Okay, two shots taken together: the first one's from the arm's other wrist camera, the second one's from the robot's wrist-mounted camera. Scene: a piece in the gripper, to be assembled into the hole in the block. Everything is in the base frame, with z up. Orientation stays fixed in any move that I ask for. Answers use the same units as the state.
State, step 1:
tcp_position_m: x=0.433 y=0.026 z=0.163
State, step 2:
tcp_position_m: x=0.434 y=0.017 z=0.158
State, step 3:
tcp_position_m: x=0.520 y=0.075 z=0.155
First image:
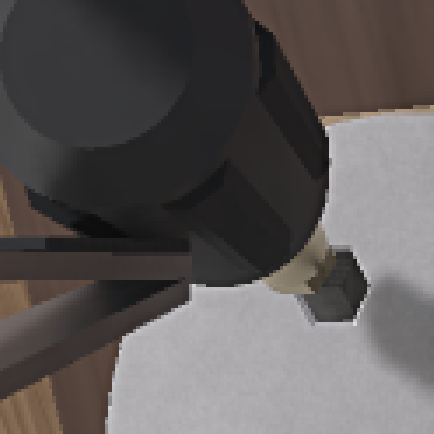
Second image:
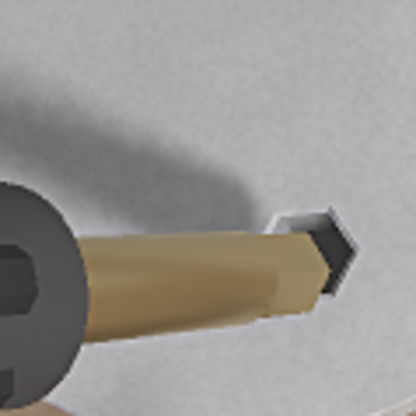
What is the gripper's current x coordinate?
0.520
